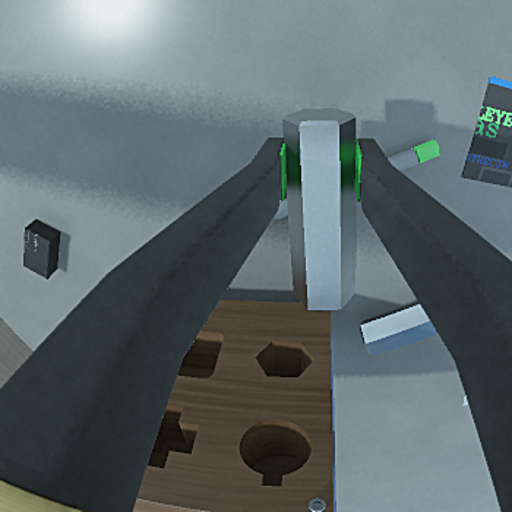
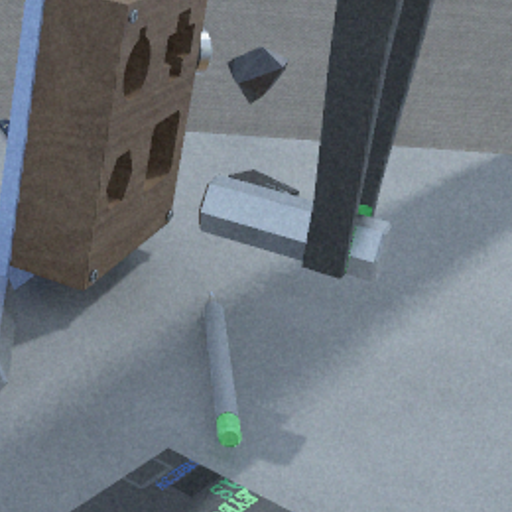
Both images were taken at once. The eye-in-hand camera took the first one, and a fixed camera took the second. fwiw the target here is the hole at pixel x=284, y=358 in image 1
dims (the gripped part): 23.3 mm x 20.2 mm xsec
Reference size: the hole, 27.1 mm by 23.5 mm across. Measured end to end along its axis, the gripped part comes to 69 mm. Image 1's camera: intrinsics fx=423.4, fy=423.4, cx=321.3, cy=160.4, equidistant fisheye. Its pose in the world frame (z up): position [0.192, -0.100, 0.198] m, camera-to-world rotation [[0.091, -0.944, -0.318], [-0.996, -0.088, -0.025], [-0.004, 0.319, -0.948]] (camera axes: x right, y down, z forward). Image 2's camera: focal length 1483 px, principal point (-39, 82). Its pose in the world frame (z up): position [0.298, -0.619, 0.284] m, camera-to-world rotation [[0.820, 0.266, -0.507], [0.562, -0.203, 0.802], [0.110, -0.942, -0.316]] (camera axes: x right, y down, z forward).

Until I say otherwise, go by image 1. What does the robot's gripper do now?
Swing the gripped part's back end 2° to the right, pivoting on its tip. Move the gripped part 17.0 mm to the left and 10.2 mm further from the camera. Then slide it straight in.
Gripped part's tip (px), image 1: (324, 296)
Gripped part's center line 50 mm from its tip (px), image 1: (321, 172)
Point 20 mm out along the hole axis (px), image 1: (282, 326)
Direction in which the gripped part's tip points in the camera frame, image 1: [0.03, 0.95, 0.32]
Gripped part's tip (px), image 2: (207, 201)
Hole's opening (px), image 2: (119, 179)
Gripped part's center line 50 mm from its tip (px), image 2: (332, 238)
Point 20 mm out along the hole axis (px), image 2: (164, 193)
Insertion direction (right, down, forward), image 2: [-0.86, -0.25, 0.44]
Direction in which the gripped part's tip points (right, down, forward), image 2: [-0.88, -0.24, 0.41]
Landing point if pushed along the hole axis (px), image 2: (105, 171)
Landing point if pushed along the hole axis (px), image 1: (323, 374)
